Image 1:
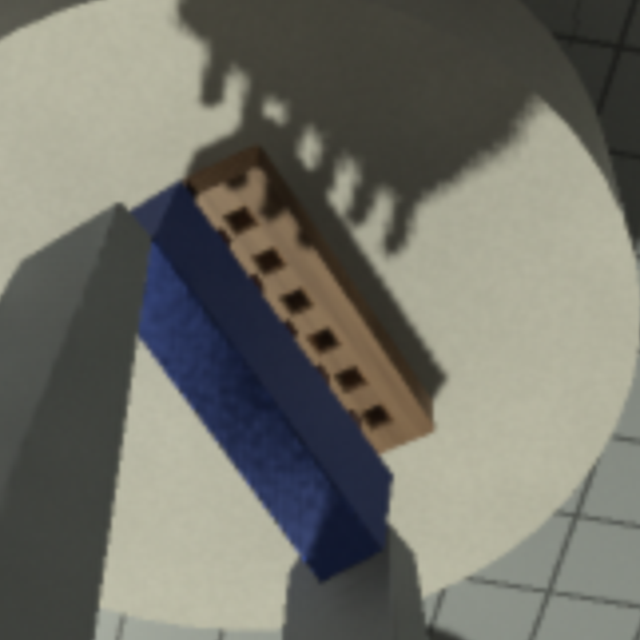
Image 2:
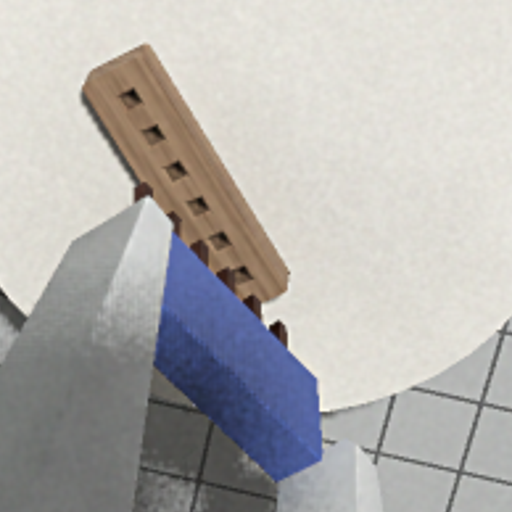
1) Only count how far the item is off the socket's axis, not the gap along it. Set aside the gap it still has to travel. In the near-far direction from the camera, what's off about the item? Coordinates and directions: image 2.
It's too far from the camera.
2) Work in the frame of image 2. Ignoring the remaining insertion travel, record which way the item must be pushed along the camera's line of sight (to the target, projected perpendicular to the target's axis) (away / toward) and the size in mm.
Toward, 4.8 mm
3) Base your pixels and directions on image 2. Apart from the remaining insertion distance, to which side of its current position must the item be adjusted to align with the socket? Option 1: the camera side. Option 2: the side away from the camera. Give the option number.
1
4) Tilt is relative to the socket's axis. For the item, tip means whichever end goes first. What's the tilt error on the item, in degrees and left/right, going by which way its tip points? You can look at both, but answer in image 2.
9° left
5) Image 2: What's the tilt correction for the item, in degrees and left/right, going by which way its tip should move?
9° right
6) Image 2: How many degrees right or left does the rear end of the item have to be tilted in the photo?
9° left.
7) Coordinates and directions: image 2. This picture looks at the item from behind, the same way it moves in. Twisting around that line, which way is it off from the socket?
Counterclockwise.
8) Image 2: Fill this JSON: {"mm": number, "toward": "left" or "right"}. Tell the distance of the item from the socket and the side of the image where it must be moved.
{"mm": 4.9, "toward": "left"}
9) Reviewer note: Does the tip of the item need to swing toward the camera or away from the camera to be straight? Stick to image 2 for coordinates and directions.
The tip needs to swing 10° away from the camera.
